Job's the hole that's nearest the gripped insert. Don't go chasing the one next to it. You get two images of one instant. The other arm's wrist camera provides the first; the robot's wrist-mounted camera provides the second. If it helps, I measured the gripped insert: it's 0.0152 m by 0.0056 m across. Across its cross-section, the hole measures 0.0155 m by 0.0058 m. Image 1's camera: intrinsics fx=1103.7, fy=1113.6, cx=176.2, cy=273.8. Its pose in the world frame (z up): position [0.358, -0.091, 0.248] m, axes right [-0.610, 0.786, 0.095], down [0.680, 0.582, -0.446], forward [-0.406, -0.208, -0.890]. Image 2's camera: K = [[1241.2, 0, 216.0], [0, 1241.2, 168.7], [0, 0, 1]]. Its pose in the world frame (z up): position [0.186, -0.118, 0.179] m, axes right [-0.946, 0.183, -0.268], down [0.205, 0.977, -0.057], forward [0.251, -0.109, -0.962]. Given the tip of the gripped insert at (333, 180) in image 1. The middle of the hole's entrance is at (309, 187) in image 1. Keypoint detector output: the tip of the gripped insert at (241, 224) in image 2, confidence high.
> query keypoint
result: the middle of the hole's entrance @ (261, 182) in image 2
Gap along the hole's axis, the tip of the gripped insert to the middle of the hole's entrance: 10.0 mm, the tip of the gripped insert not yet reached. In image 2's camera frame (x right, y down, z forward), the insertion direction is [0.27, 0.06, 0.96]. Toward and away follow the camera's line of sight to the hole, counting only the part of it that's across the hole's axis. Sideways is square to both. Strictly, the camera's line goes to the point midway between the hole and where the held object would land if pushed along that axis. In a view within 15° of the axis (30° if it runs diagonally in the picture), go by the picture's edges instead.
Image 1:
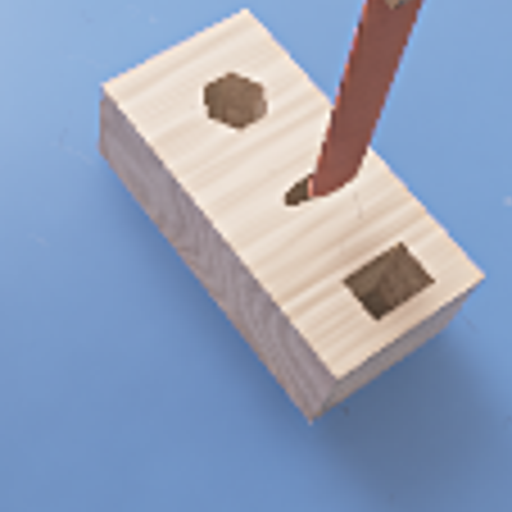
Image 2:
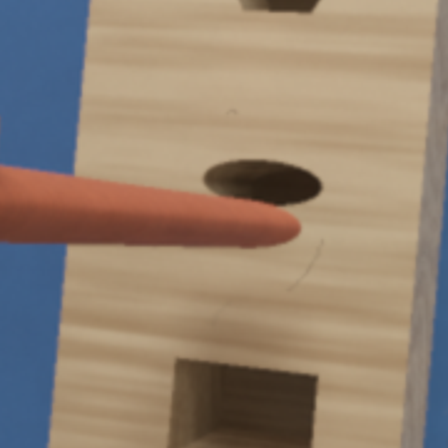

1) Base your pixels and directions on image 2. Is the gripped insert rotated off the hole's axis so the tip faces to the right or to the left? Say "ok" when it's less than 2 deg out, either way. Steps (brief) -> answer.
Tip at (241, 224)
50 mm back along its center line: (42, 208)
If it were straight, that would be at (80, 214)
The difference has a component of 38.7 px to the left
At about 11.92 px/mm, that's 38.7 / 11.92 = 3.2 mm
Its tail end leans asin(3.2 / 50) = 4° that way, so its tip points to the right
Answer: right

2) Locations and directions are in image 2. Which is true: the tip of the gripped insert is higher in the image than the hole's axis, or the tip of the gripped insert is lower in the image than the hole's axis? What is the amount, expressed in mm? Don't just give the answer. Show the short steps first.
Tip at (241, 224), hole at (261, 182)
Gap along the axis ≈ 10.0 mm
Pushed straight in, it lands at (261, 225)
Its miss has a component of 42.4 px toward the bottom of the picture
Scale that way ≈ 8.05 px/mm
Offset = 42.4 / 8.05 = 5.3 mm
Answer: lower, 5.3 mm

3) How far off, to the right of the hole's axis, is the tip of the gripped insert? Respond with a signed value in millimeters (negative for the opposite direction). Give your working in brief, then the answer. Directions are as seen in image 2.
Tip at (241, 224), hole at (261, 182)
Gap along the axis ≈ 10.0 mm
Pushed straight in, it lands at (261, 225)
Its miss has a component of 0.9 px to the left
Scale that way ≈ 7.84 px/mm
Offset = 0.9 / 7.84 = 0.1 mm
Answer: -0.1
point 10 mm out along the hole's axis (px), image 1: (318, 164)
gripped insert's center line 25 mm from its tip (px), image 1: (354, 120)
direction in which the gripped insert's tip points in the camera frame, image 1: [-0.04, 0.42, 0.91]
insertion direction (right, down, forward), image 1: [-0.09, 0.45, 0.89]
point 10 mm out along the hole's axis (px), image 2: (242, 178)
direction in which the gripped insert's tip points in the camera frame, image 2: [0.33, 0.07, 0.94]
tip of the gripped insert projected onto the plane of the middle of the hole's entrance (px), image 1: (324, 203)
